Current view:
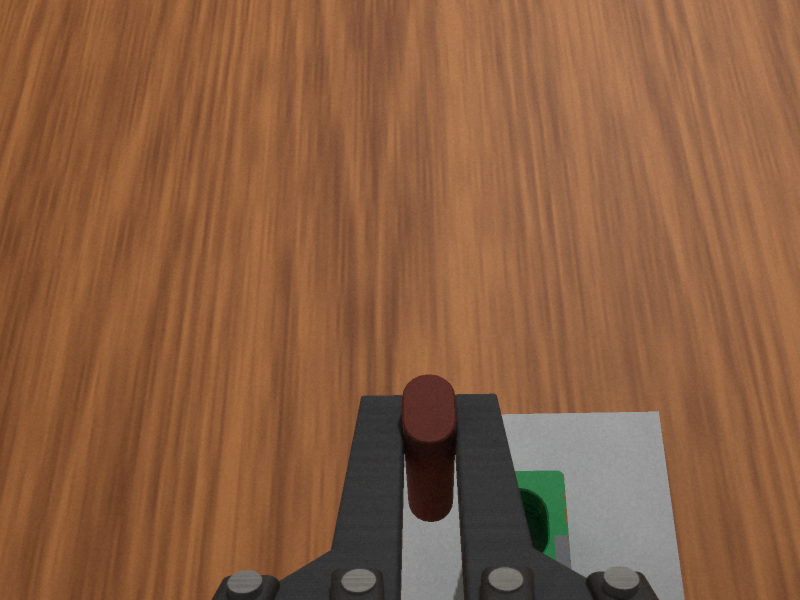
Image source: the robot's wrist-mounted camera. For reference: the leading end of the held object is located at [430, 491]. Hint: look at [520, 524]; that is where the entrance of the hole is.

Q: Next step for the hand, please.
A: Tilt the held object's back end 2 deg left, pivoting on its tip. Move the held object 18.1 mm right and 6.9 mm toward the camera. Then push it straight in.

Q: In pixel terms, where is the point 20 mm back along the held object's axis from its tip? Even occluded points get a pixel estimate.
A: [429, 454]

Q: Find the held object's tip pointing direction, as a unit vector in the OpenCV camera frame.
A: [0.03, 0.52, 0.85]

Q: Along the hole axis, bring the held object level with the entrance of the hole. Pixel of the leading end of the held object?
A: [430, 492]

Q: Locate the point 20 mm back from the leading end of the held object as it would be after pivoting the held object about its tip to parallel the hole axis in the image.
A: [425, 454]
